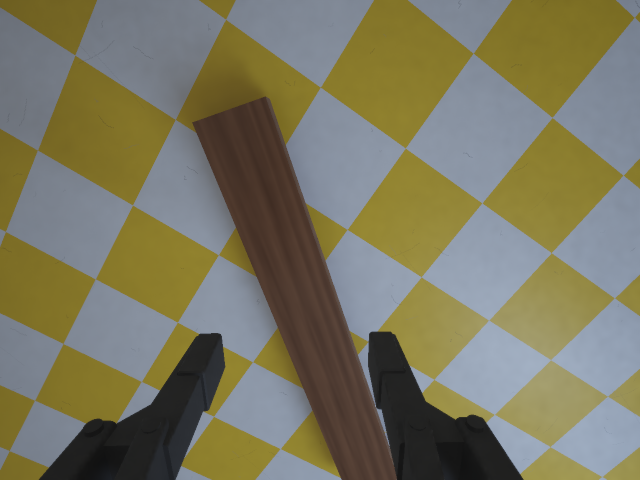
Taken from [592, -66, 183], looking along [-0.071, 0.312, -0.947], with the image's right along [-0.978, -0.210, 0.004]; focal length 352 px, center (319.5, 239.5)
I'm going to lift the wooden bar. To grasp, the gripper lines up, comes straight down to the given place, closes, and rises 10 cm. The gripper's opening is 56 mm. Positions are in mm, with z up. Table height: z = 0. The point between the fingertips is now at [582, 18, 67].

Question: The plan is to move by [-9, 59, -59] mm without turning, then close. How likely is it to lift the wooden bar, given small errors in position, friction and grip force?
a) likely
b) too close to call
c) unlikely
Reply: c

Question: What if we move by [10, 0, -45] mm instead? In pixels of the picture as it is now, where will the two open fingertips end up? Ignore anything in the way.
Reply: [226, 292] and [336, 291]

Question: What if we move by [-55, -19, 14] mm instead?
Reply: [380, 357] and [543, 356]

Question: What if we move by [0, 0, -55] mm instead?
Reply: [250, 287] and [354, 286]

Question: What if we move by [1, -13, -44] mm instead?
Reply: [247, 273] and [361, 272]

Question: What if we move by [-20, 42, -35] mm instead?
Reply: [268, 381] and [375, 380]

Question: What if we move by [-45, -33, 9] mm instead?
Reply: [358, 310] and [522, 308]

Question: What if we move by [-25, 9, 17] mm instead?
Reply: [278, 413] and [435, 411]
